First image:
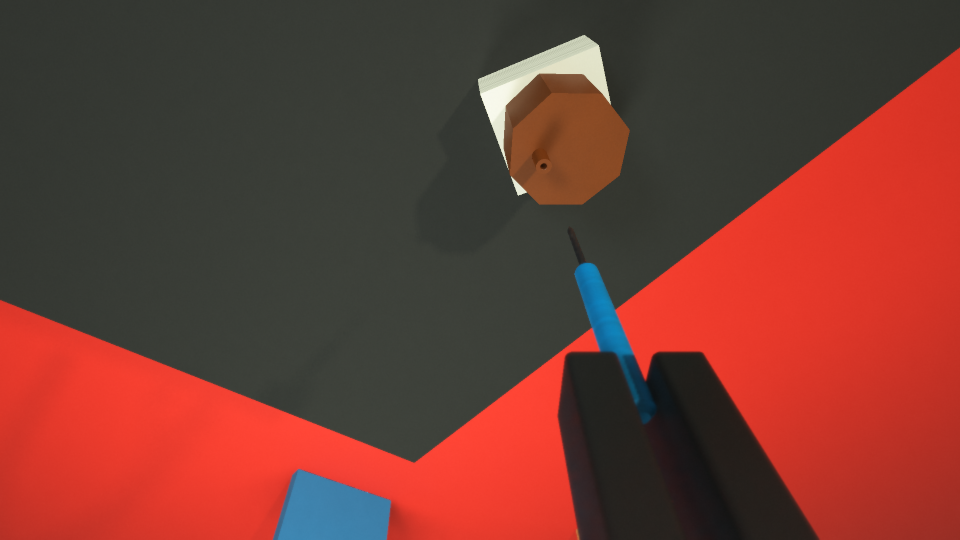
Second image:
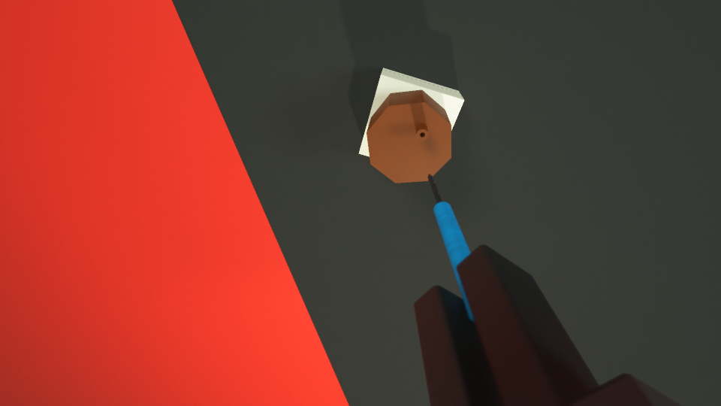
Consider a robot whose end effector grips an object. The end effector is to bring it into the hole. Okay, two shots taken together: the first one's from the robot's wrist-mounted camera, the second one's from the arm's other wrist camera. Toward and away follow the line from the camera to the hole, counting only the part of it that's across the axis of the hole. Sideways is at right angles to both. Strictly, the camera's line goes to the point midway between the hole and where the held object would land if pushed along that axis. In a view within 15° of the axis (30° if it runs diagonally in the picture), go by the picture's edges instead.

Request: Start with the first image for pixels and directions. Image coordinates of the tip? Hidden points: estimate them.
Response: [568, 226]
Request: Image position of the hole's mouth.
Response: [543, 166]
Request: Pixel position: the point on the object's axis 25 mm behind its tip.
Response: [582, 262]
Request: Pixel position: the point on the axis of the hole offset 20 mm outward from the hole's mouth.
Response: [551, 186]
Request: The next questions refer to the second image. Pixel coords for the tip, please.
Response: [428, 174]
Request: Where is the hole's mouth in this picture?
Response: [422, 135]
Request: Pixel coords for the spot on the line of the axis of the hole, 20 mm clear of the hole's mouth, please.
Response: [424, 147]
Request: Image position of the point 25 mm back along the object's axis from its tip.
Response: [439, 201]
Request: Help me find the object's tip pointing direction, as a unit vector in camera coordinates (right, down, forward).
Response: [0.00, -0.51, 0.86]
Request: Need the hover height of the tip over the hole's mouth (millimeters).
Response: 53 mm
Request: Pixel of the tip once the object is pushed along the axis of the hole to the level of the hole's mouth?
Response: [423, 135]
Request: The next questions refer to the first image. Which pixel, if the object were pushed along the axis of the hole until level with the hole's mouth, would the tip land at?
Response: [544, 164]
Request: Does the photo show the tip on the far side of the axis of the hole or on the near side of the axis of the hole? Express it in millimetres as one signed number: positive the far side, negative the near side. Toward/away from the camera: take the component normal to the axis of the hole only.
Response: -1
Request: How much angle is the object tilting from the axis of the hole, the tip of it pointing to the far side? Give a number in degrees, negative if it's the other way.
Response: 6
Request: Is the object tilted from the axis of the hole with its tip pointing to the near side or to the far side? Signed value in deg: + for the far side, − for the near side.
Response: 6
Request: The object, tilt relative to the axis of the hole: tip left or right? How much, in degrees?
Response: Right, 1°
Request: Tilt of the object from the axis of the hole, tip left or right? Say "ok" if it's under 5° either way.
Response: ok
